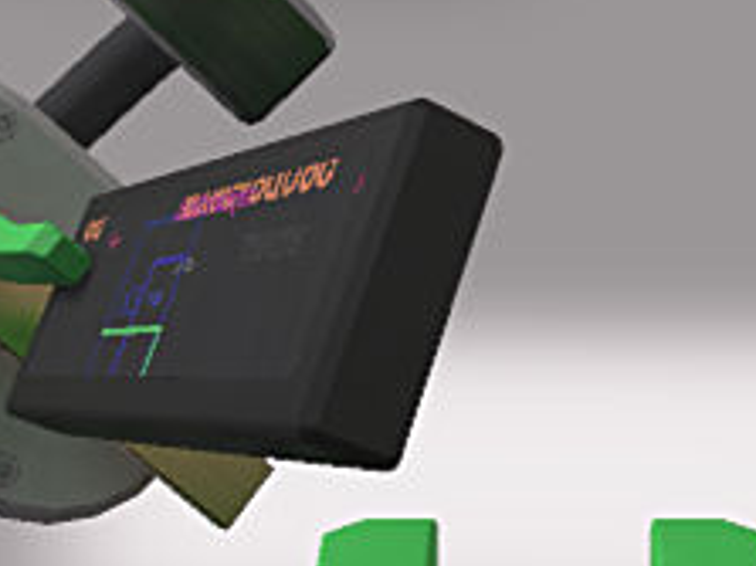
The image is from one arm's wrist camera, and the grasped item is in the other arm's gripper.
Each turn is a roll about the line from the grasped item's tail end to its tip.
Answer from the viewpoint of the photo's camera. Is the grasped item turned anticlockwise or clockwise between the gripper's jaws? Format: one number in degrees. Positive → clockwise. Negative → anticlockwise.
-18

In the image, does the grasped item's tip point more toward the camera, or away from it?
Toward
